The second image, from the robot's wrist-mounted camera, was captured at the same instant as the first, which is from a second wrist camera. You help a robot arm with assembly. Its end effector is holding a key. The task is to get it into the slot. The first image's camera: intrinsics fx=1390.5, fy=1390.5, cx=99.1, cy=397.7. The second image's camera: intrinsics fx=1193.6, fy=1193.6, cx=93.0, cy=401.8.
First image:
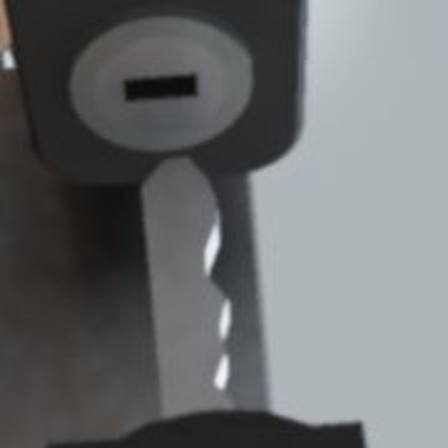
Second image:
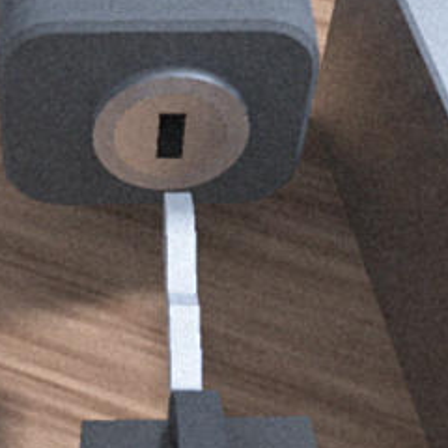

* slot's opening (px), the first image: (160, 87)
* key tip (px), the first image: (177, 168)
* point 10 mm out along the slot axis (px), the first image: (165, 165)
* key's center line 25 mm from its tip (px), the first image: (203, 390)
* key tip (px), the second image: (176, 200)
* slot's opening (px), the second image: (170, 136)
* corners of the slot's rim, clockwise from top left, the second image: (159, 112), (186, 112), (182, 158), (155, 158)
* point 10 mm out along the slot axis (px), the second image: (176, 203)
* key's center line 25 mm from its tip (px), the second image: (185, 391)
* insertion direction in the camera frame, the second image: [-0.02, -0.84, 0.54]
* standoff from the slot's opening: 10.5 mm
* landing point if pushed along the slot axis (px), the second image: (171, 128)
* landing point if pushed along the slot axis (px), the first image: (172, 86)
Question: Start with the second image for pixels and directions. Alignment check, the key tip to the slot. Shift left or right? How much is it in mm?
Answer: left, 0.1 mm
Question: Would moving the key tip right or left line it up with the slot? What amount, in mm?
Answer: left, 0.1 mm
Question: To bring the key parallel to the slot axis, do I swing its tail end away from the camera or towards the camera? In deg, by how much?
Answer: away, 3°
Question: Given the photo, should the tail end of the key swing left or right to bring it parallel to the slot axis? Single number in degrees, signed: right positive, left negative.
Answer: +1
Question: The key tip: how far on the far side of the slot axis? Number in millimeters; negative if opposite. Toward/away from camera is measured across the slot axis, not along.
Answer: -1.1
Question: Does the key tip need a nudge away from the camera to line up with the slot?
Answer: yes
